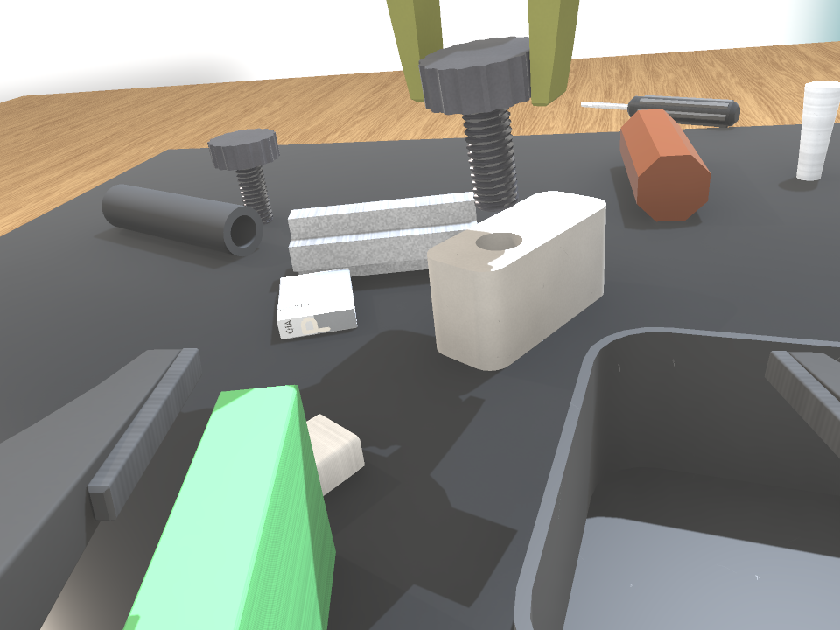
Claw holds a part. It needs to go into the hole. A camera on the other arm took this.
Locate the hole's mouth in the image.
(499, 241)

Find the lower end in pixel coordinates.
(497, 202)

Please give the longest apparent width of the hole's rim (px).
47

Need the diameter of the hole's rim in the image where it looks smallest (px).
18

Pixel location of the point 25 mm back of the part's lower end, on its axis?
(488, 133)

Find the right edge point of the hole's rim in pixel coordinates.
(522, 239)

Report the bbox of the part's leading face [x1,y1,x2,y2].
[476, 194, 517, 211]

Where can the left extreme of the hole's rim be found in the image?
(475, 242)

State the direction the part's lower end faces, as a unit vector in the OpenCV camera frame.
[0.17, 0.84, 0.52]

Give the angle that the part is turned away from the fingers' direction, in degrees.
4

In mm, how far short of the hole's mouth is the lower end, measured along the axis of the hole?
15.8 mm

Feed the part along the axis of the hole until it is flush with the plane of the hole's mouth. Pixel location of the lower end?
(499, 244)

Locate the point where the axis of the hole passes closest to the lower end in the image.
(497, 200)

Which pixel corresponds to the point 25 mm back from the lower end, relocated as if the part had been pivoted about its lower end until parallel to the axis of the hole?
(493, 131)

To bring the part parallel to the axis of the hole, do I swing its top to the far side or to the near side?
far side

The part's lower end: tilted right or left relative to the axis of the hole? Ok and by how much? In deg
4° right

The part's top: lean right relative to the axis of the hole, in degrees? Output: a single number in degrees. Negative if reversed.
-4

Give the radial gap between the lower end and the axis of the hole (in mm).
2.9
